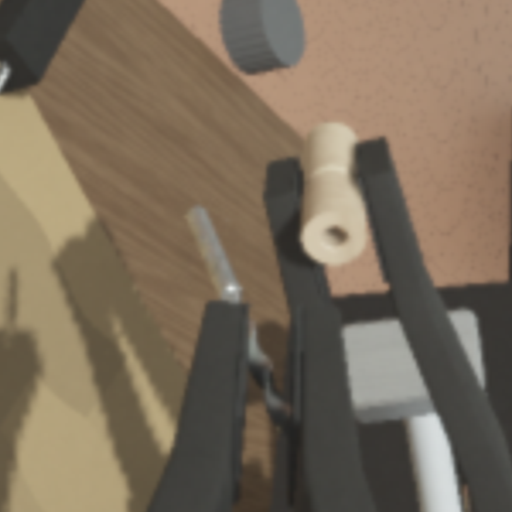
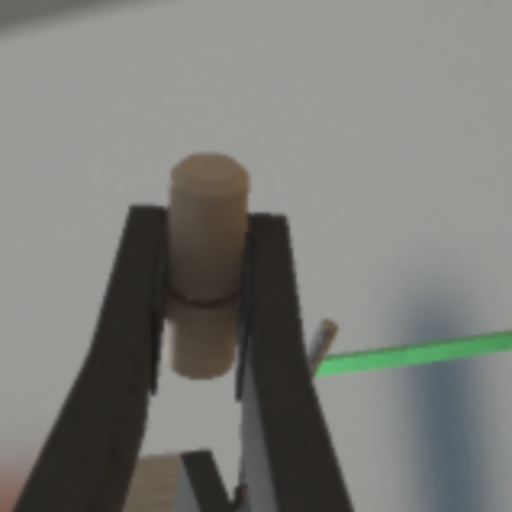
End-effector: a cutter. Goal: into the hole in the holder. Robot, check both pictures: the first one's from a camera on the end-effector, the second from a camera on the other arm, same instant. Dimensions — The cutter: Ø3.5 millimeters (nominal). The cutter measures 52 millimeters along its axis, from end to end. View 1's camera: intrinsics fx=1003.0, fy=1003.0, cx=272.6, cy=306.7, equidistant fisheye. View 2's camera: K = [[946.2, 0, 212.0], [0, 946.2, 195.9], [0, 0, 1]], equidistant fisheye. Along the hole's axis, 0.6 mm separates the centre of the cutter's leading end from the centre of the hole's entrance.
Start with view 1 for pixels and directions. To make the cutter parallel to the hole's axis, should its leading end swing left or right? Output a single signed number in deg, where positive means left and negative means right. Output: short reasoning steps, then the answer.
Leading end at [196, 214]
50 mm back along its center line: [282, 415]
If it were straight, that would be at [162, 418]
The difference has a component of 118.7 px right
At about 7.45 px/mm, that's 118.7 / 7.45 = 15.9 mm
Its tail end leans asin(15.9 / 50) = 19° that way, so its leading end points left
Answer: -19
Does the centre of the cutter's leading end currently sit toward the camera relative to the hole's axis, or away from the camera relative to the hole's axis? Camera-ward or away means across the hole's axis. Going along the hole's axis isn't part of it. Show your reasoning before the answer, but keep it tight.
View 1: leading end at [196, 214], hole at [334, 238]
View 2: leading end at [330, 324], hole at [199, 356]
Let g be the gap along the axis, d the offset away from view 1's camera, and s the offset to the right in view 1
s ≈ -24.2 mm
In view 1 it looks -5.0 mm out along the axis: 0.56 g + 0.82 d + 0.1 s = -5.0
In view 2 it looks -6.7 mm out along the axis: 0.76 g + 0.62 d + 0.2 s = -6.7
Solving: g = 0.3 mm, d = -3.3 mm
Answer: toward
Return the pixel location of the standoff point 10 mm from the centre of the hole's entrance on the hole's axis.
[335, 271]
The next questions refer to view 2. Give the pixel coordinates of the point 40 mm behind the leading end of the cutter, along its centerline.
[244, 488]
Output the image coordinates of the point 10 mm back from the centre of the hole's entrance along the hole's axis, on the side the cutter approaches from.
[197, 402]
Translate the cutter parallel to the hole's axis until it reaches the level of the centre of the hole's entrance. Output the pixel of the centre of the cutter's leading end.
[330, 321]
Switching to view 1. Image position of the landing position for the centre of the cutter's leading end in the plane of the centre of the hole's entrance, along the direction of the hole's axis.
[196, 212]
